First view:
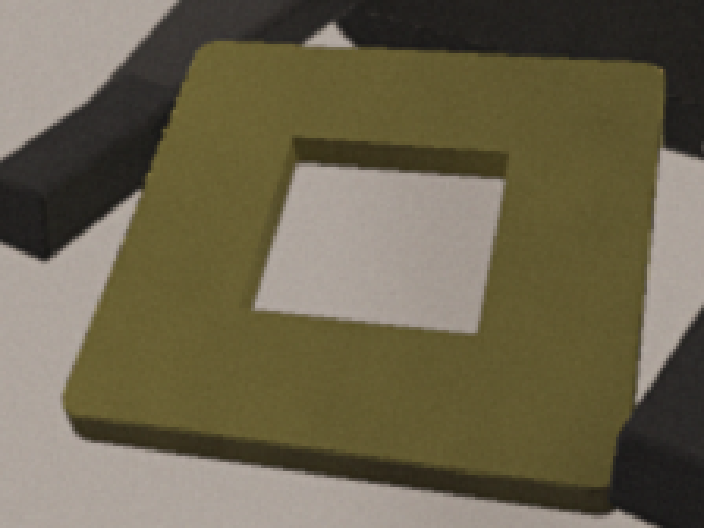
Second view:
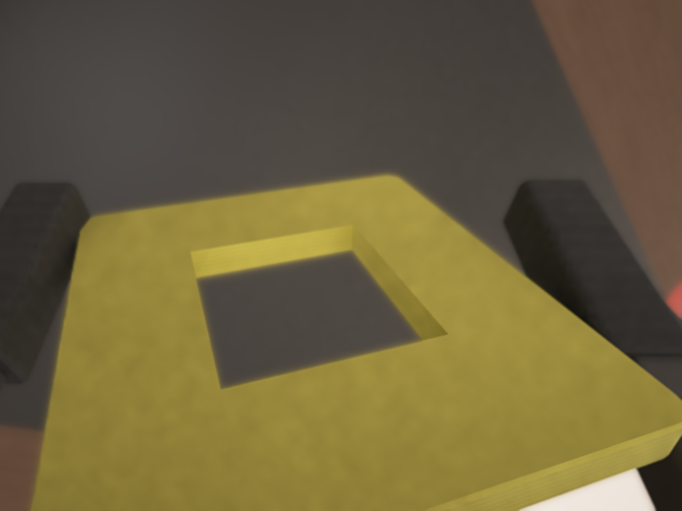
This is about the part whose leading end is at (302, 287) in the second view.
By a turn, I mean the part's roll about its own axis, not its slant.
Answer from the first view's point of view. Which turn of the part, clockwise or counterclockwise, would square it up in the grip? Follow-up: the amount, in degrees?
17.8° clockwise

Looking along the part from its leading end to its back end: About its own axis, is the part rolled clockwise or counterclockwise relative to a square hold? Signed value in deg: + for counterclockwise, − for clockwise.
17.8
